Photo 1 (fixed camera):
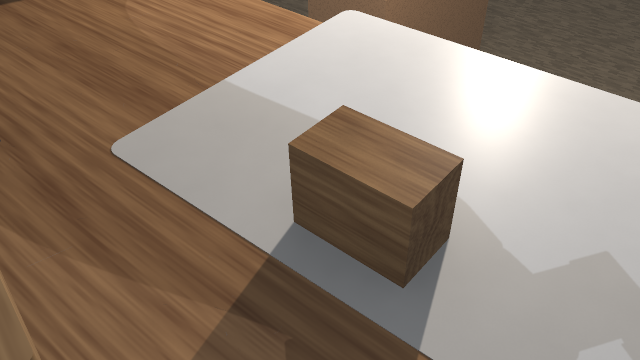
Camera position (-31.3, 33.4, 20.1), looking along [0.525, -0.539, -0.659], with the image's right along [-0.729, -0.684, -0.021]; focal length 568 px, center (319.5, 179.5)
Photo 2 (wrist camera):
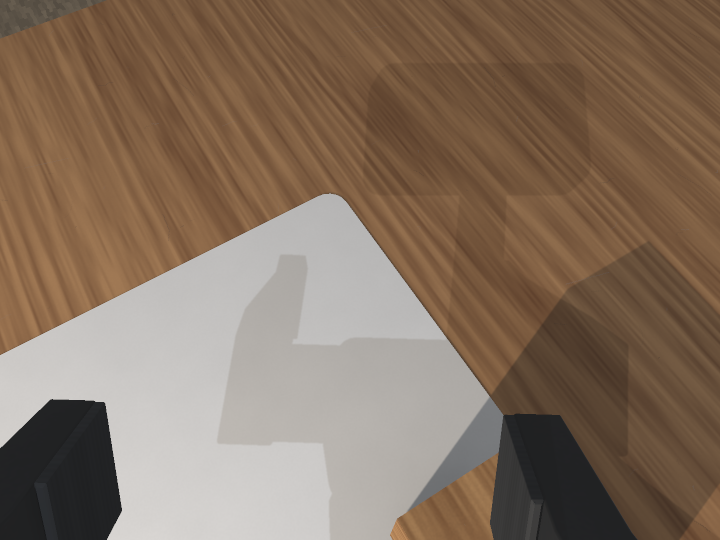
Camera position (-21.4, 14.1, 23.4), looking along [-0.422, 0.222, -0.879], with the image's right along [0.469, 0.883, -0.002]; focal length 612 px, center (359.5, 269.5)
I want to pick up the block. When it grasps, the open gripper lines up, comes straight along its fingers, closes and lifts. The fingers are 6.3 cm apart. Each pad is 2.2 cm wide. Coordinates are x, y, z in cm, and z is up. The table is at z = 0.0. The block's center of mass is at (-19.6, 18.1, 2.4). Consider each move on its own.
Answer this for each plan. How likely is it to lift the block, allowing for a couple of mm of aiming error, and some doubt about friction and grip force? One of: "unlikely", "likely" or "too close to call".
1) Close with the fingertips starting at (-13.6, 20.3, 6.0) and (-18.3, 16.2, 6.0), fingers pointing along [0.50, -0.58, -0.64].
unlikely
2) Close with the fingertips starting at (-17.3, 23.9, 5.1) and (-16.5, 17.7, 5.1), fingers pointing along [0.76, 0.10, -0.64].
unlikely
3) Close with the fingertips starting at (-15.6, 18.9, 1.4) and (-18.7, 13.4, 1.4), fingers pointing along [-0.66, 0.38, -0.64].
unlikely
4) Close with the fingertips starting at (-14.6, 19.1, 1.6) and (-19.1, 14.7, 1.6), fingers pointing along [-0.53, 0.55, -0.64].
unlikely
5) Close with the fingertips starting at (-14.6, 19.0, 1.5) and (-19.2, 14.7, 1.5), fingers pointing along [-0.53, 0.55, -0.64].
unlikely
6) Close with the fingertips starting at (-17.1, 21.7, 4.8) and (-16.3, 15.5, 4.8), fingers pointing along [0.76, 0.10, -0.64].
likely
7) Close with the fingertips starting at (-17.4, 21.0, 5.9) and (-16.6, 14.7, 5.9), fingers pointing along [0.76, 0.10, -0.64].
unlikely
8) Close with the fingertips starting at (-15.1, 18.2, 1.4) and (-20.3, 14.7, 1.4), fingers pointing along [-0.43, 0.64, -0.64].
unlikely
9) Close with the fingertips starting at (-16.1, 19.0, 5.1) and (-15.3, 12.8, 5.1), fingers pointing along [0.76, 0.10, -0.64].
unlikely
